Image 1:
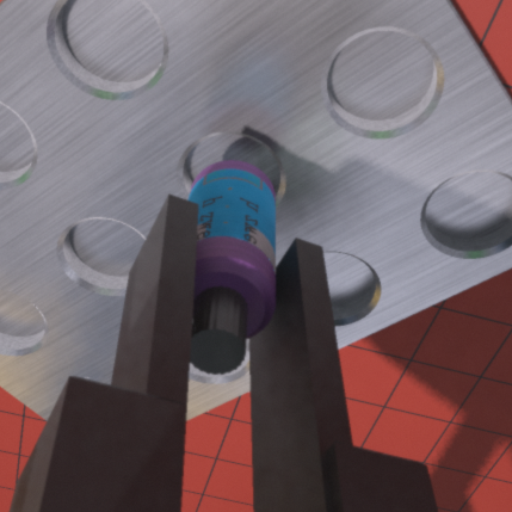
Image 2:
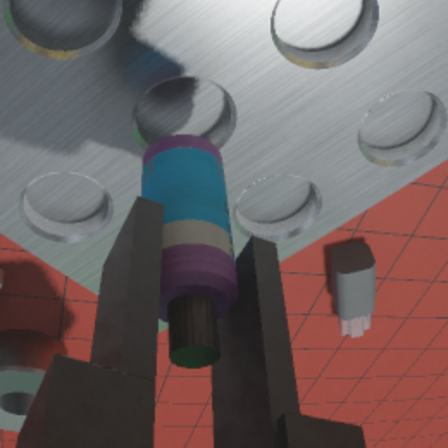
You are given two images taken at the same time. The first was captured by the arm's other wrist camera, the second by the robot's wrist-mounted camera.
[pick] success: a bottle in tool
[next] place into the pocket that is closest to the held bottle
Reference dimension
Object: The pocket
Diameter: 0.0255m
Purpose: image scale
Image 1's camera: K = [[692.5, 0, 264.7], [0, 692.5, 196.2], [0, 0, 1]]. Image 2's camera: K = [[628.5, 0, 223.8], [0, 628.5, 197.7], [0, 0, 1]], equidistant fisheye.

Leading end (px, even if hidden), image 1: (232,194)
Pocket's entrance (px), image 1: (230,180)
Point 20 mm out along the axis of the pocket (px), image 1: (222,226)
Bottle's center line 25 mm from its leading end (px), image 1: (226,251)
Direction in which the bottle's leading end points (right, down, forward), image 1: [0.01, -0.48, 0.88]
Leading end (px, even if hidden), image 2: (181,158)
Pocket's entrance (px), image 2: (184,121)
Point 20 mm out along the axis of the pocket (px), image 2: (192,169)
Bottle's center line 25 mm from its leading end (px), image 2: (186,235)
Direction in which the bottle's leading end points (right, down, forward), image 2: [-0.09, -0.74, 0.67]
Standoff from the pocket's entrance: 12 mm
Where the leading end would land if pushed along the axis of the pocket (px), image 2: (178,131)
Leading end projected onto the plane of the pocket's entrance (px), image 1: (237,169)
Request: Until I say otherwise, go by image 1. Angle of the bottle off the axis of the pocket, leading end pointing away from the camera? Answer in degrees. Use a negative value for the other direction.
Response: 6
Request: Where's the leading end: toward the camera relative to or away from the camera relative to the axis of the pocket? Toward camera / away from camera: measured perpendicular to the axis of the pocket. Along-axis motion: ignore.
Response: Toward
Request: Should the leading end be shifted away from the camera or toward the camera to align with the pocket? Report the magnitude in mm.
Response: Away, 4 mm
